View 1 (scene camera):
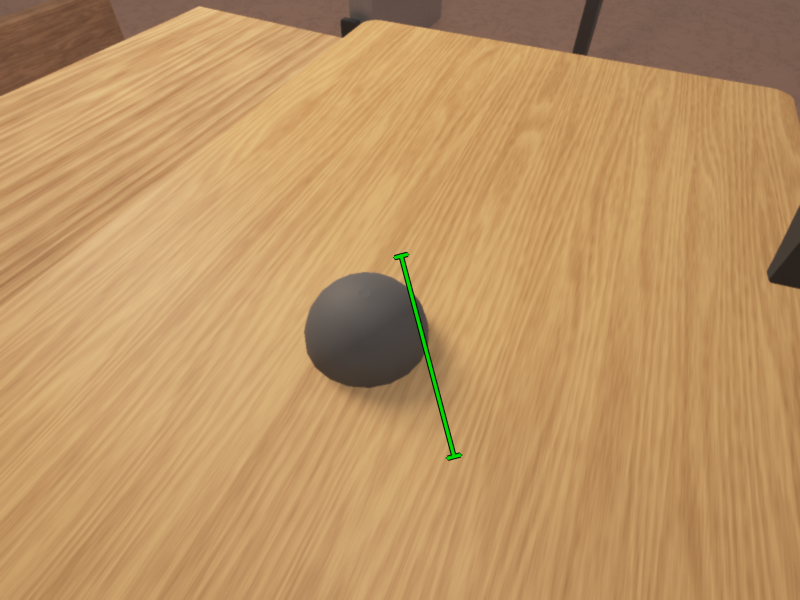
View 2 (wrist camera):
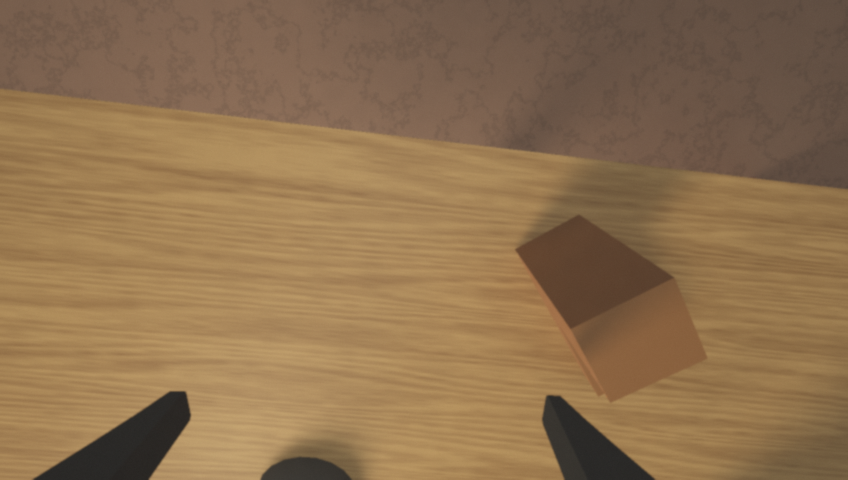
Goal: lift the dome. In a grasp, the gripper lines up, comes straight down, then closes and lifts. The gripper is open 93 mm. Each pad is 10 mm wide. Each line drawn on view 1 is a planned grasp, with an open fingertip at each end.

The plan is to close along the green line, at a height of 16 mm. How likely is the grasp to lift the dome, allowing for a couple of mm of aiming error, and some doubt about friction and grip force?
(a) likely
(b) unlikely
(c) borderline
b

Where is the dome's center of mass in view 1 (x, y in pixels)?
[366, 319]
